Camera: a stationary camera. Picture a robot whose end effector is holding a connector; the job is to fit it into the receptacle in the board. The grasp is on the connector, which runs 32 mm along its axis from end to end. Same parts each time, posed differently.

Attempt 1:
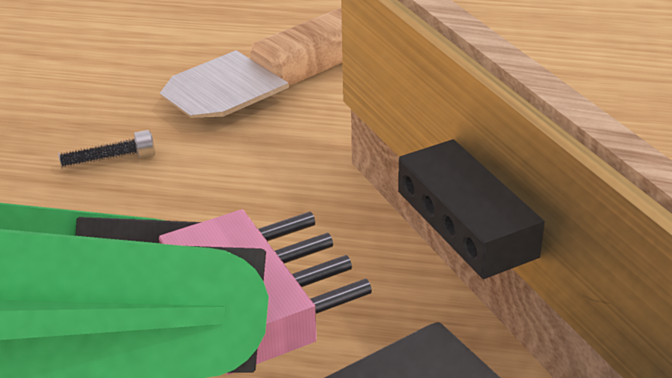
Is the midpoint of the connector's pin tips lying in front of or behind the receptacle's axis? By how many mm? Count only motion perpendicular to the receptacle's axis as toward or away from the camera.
0 mm
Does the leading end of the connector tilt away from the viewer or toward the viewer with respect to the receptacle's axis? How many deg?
0°
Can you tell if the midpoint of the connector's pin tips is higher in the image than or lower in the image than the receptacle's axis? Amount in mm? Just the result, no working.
0 mm
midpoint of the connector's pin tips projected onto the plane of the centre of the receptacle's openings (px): (438, 216)

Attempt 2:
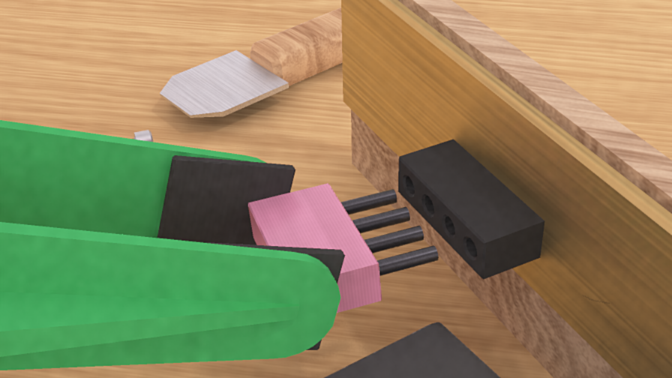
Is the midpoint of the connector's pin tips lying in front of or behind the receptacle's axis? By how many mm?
4 mm behind
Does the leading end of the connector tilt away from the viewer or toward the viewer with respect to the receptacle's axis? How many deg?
9° toward
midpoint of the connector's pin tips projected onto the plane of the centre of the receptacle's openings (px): (430, 217)

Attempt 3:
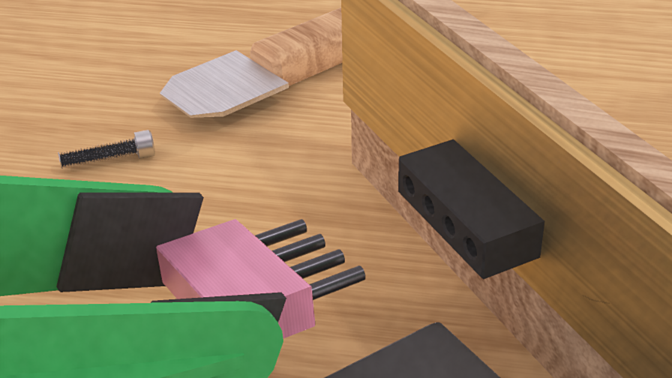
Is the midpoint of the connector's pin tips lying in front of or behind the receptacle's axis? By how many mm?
7 mm behind
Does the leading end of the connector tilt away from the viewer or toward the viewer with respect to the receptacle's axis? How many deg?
3° away
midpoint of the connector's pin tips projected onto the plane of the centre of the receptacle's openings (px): (423, 216)

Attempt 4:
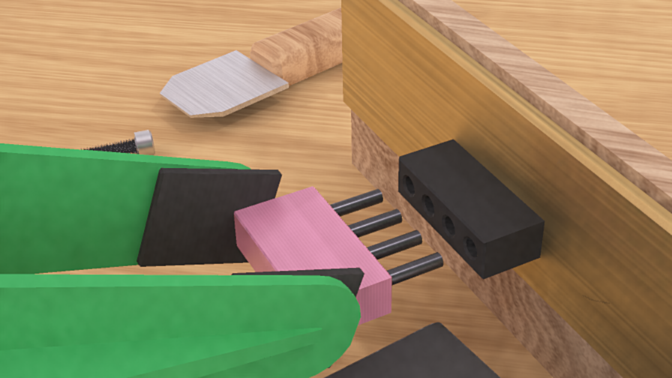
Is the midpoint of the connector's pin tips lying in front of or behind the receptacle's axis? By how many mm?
0 mm
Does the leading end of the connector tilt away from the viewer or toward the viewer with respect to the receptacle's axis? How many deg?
0°
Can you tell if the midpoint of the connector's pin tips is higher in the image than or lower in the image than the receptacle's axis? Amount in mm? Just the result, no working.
0 mm
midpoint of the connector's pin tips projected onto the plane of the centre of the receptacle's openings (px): (438, 215)

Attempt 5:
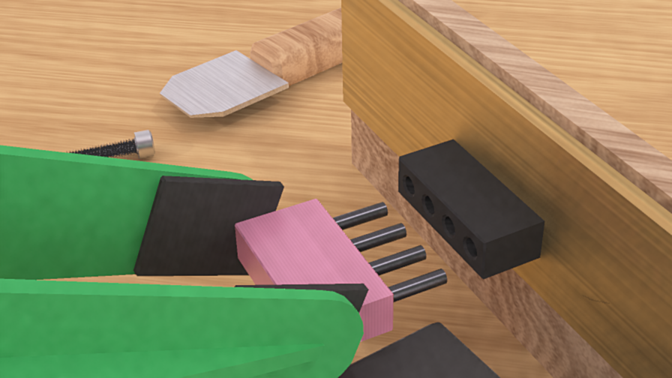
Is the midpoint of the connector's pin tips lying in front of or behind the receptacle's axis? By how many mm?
4 mm in front
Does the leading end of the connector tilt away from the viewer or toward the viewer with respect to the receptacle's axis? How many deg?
1° toward
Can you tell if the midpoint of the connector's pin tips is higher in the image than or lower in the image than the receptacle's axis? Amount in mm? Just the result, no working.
3 mm lower
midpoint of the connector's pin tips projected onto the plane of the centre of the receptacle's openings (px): (450, 227)

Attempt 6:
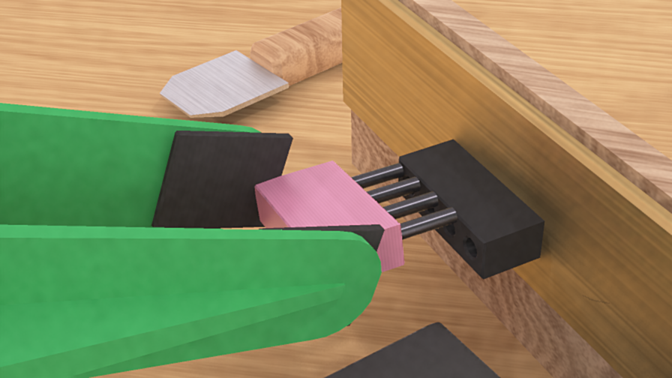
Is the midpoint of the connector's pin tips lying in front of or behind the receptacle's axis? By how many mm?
1 mm in front
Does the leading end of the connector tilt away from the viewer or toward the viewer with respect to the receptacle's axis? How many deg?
4° toward
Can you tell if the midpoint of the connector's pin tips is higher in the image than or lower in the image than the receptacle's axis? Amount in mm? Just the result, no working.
6 mm higher
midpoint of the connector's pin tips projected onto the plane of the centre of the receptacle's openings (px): (431, 189)

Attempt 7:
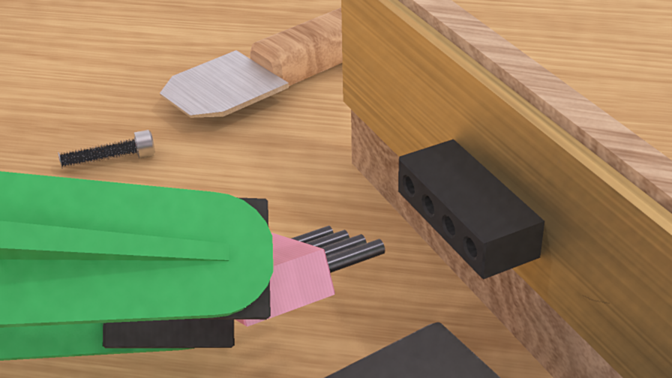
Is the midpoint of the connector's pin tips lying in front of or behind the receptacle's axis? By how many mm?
3 mm behind
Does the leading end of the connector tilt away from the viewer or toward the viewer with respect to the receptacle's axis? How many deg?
1° away
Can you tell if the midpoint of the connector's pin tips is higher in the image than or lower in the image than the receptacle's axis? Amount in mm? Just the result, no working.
1 mm higher
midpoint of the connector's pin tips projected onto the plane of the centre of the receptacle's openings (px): (430, 212)

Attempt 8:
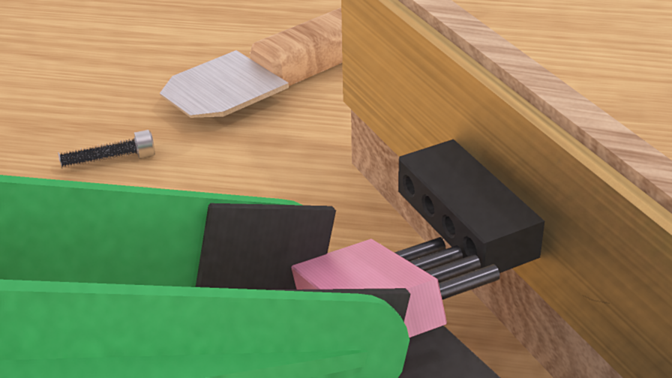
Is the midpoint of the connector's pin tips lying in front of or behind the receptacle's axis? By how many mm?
9 mm in front
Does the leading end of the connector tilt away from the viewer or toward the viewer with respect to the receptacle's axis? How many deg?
6° toward
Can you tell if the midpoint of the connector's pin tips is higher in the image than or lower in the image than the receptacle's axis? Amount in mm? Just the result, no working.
10 mm lower
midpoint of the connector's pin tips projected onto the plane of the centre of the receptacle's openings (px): (474, 254)
